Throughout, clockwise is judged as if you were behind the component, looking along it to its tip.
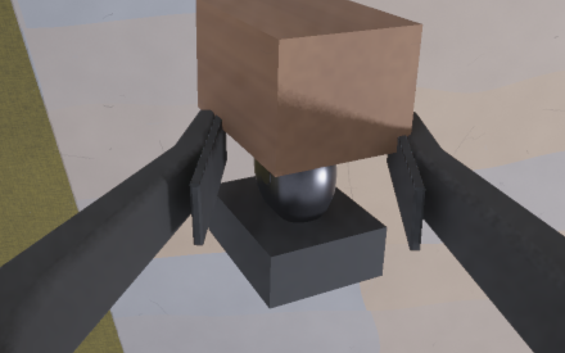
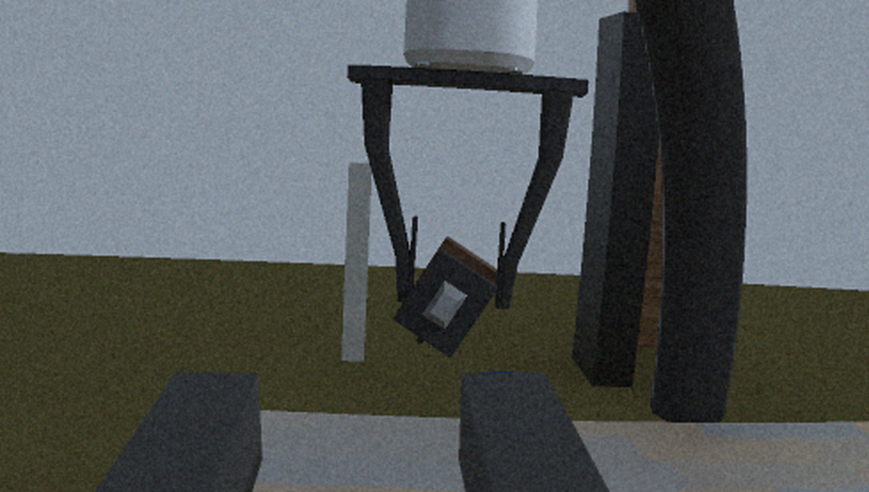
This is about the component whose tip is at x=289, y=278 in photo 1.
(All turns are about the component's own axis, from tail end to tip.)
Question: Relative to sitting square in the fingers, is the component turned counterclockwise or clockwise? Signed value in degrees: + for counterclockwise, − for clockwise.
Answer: 29.8

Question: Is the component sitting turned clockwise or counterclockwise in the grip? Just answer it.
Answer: counterclockwise
